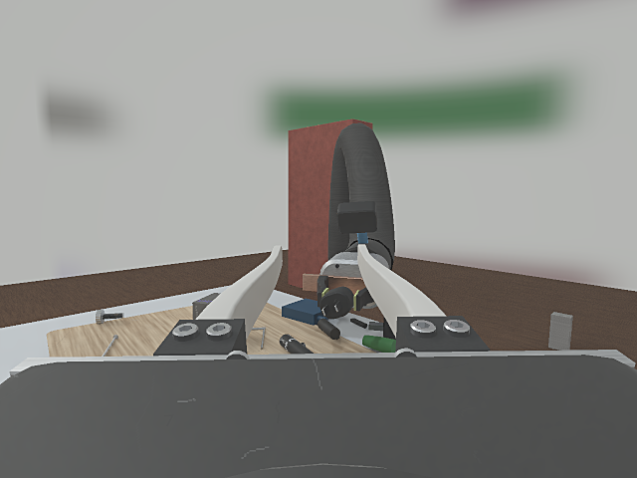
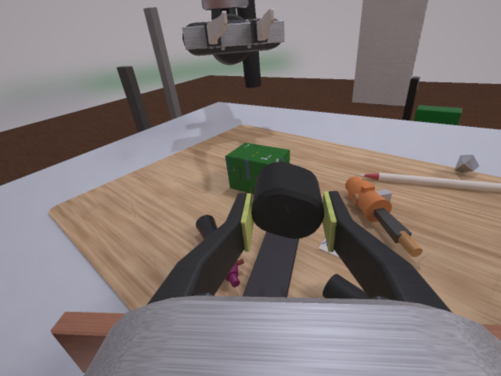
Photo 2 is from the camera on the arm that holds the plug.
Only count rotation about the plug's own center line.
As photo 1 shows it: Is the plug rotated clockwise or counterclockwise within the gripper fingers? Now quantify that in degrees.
22° counterclockwise

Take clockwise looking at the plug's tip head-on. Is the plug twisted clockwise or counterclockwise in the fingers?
Counterclockwise

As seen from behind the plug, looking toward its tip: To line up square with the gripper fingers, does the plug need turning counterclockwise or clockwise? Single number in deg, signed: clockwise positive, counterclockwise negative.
-22
